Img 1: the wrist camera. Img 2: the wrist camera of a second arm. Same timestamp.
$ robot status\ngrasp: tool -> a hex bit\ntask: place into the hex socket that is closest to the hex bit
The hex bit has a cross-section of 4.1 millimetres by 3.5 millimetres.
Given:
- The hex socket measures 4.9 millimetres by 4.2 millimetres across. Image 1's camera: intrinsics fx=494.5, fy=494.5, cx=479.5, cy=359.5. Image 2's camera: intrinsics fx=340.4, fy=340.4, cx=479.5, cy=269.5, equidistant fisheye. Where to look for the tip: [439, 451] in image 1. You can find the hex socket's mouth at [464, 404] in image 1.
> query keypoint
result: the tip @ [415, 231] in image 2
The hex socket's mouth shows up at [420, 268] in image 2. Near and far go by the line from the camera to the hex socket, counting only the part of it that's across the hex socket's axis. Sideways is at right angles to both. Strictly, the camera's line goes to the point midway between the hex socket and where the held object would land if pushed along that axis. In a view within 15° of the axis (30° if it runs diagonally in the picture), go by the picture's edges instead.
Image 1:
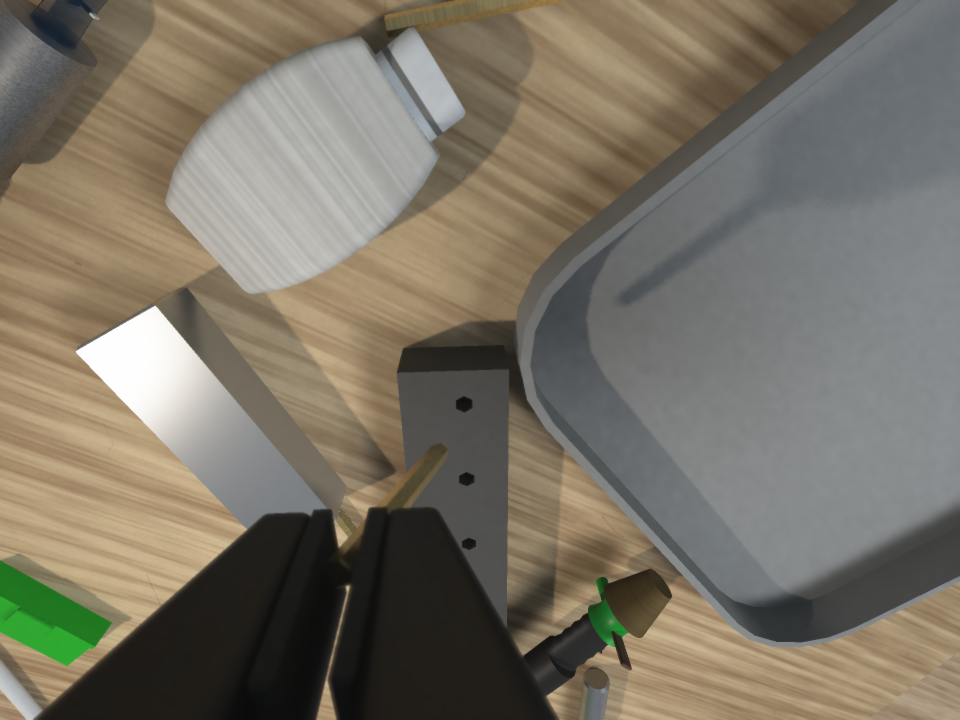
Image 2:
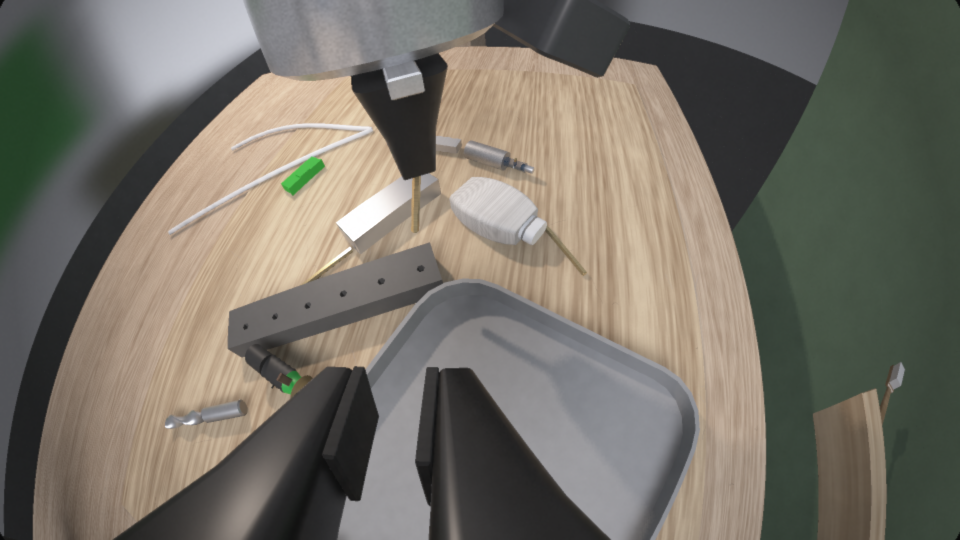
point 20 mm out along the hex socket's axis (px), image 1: [465, 450]
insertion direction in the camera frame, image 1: [-0.04, -0.42, 0.91]
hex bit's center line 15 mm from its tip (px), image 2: [415, 205]
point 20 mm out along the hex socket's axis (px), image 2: [412, 247]
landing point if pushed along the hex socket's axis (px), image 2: [424, 259]
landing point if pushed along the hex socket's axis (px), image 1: [442, 392]
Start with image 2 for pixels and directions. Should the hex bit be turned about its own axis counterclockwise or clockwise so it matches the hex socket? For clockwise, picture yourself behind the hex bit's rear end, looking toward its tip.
counterclockwise
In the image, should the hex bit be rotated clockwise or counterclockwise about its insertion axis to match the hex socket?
counterclockwise
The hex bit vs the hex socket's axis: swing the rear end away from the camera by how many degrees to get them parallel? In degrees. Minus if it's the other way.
-13
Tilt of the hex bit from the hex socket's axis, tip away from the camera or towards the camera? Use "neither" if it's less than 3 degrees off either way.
towards
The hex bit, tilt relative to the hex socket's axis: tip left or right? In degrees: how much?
16 degrees left
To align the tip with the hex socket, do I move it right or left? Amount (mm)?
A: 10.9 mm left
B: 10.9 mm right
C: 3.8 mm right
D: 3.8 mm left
D
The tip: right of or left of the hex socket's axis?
right
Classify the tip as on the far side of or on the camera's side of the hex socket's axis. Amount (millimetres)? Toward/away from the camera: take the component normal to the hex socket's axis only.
5.0 mm to the far side
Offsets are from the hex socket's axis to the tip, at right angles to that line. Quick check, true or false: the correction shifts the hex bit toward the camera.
True
